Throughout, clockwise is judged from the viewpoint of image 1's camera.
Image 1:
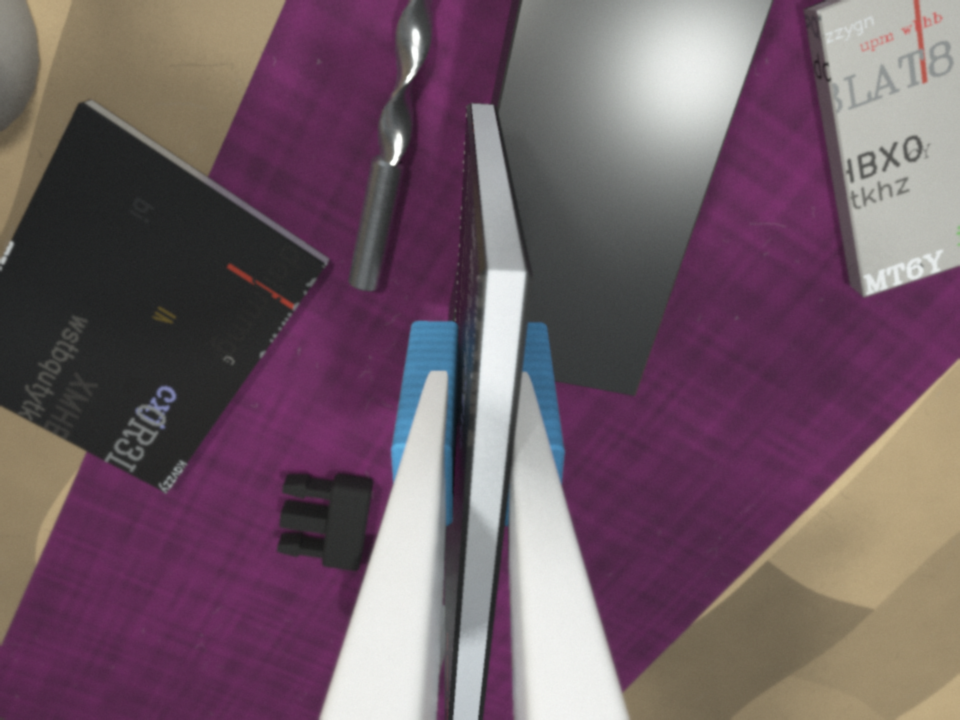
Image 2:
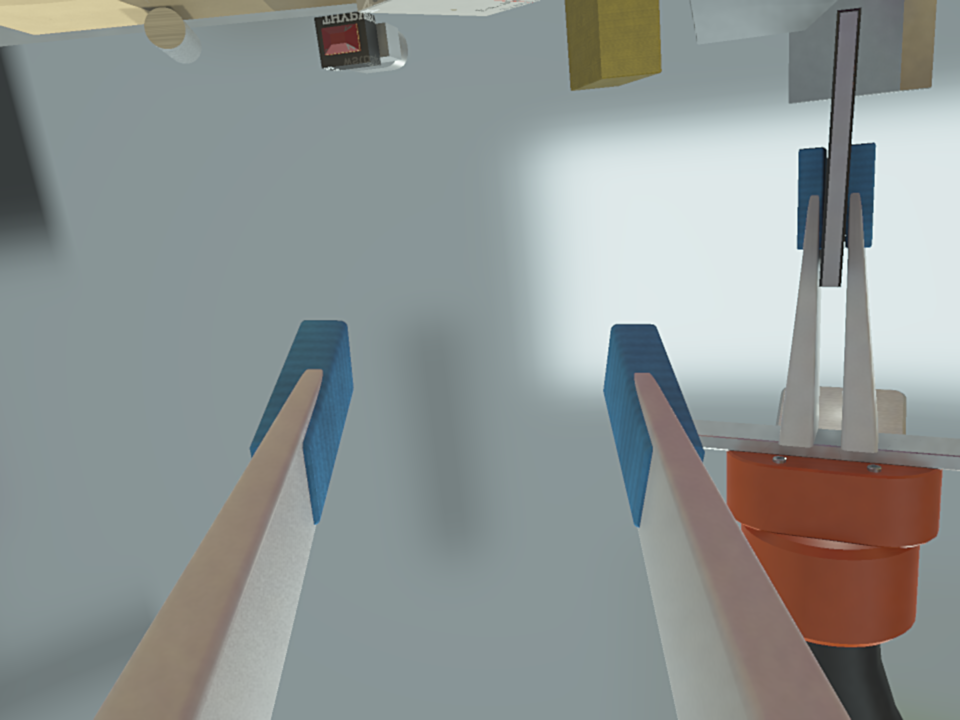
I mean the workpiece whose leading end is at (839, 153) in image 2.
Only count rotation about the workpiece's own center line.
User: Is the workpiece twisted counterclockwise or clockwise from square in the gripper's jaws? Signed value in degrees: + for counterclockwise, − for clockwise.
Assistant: 2
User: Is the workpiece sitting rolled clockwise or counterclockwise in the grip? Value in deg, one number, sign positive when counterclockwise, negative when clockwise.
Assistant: 2
